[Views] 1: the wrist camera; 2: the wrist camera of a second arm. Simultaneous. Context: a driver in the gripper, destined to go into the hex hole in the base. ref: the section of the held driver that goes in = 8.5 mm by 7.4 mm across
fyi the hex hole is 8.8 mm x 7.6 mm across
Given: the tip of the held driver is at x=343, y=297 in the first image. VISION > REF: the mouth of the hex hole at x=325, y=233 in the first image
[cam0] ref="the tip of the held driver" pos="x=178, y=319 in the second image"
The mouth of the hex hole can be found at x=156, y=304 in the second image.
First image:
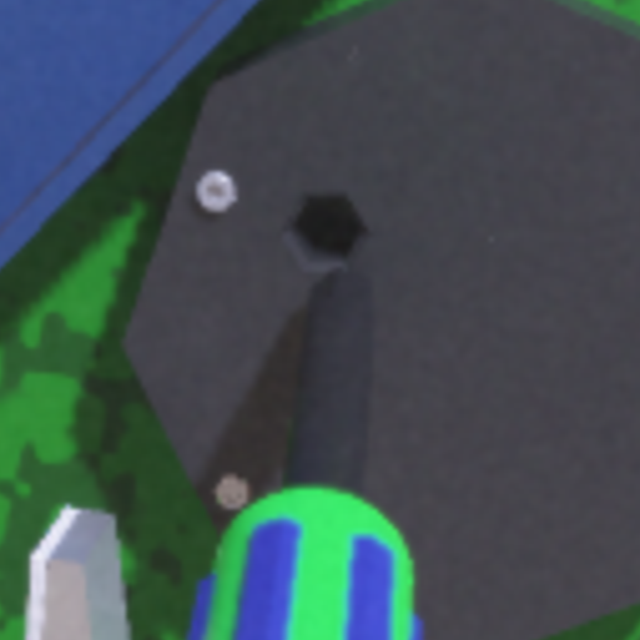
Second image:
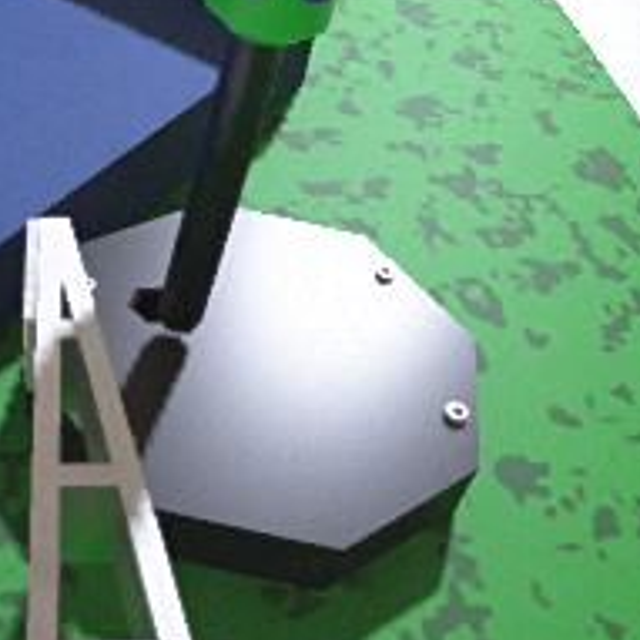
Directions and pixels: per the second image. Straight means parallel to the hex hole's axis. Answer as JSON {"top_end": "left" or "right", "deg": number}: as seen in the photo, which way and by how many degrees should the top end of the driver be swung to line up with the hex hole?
{"top_end": "left", "deg": 2.2}

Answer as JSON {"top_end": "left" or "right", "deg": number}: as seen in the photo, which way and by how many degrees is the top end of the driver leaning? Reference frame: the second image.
{"top_end": "right", "deg": 2.2}

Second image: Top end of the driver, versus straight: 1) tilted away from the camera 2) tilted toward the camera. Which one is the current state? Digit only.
2

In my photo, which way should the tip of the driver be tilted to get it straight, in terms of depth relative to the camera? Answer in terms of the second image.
Toward the camera

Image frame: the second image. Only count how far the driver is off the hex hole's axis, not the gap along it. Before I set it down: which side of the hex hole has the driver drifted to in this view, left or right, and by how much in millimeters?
Right, 4.6 millimeters

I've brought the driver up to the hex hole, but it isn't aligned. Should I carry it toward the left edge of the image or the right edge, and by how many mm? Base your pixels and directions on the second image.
The left edge, 4.6 mm

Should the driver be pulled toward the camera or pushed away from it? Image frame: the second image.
pushed

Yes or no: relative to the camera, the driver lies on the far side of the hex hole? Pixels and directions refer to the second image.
No

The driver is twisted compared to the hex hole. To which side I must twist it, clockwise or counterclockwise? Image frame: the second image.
Counterclockwise

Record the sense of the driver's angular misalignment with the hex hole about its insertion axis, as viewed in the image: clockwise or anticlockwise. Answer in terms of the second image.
clockwise

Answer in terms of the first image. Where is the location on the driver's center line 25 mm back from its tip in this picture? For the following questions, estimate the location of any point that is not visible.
x=334, y=382

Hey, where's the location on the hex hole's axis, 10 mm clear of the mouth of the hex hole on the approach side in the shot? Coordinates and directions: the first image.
x=320, y=255

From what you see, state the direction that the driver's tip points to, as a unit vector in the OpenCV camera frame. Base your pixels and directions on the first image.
[0.00, -0.59, 0.81]

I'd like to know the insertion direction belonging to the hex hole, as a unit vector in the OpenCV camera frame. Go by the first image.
[0.00, -0.51, 0.86]

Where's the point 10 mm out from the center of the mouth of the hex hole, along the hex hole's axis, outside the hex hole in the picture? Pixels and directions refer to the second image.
x=164, y=265

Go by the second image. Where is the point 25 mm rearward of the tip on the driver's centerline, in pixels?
x=206, y=223

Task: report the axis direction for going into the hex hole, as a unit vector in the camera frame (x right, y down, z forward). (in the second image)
[-0.10, 0.75, 0.65]

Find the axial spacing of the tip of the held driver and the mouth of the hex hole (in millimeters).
3.0

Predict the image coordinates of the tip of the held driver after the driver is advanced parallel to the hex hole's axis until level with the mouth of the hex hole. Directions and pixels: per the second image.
x=175, y=330

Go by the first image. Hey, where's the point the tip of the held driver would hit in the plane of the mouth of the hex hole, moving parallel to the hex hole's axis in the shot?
x=345, y=290

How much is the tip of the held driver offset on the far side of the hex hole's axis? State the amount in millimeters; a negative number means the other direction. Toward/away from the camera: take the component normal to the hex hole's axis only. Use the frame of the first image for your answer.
6.4

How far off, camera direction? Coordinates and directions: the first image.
6.4 mm too far from the camera.

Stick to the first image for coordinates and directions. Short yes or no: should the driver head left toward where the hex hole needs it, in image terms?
Yes

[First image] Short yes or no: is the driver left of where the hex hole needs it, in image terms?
No

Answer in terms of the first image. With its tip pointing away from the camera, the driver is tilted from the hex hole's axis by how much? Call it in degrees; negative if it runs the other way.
-5.5

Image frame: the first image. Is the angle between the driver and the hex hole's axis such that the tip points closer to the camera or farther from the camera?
Closer
